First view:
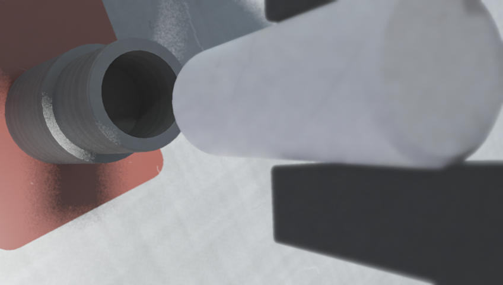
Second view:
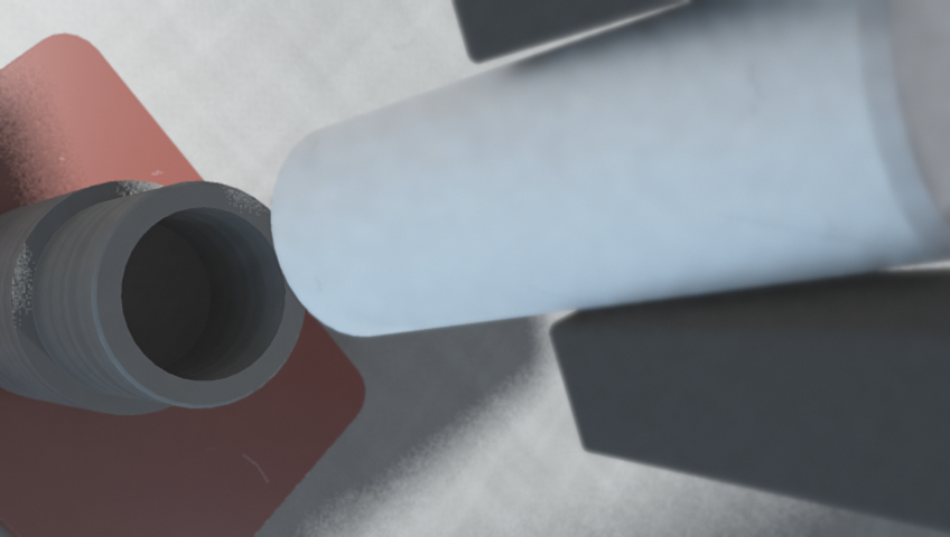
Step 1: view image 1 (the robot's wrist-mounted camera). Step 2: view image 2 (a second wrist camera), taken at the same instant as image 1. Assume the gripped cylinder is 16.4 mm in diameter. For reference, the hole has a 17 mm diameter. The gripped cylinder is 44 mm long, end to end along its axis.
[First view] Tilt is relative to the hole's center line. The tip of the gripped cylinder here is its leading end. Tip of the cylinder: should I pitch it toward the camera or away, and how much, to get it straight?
Toward, 11°

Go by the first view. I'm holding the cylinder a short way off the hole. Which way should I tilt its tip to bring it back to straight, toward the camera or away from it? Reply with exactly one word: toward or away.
toward

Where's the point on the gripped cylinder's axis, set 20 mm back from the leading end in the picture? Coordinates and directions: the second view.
(554, 184)

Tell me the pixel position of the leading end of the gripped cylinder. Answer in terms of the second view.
(349, 231)

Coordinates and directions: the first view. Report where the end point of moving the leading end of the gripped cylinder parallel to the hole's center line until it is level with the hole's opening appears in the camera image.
(139, 116)

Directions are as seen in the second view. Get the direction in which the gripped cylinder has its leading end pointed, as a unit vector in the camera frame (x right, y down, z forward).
[-0.74, 0.13, 0.66]

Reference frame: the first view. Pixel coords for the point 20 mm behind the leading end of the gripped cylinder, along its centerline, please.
(290, 92)

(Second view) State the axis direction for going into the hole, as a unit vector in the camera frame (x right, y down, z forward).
[-0.62, 0.04, 0.78]

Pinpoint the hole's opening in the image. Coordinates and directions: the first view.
(143, 94)

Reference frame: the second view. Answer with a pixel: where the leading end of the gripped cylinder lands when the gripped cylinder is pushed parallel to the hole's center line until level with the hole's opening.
(202, 249)

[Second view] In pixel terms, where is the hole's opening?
(207, 293)

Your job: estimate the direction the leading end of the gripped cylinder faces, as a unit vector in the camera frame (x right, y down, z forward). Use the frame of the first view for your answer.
[-0.47, 0.00, 0.88]

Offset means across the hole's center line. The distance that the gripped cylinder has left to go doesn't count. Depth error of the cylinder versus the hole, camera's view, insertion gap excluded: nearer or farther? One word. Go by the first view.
nearer

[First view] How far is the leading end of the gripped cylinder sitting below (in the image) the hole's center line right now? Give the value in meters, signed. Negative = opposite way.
0.004

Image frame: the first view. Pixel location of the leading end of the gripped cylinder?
(220, 102)

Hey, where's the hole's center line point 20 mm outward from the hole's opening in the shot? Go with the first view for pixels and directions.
(200, 81)

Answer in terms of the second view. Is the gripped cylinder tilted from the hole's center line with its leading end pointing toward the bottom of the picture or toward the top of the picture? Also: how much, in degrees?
5° down

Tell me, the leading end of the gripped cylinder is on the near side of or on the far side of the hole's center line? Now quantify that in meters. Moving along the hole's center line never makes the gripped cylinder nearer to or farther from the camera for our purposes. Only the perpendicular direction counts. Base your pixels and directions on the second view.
0.000 m
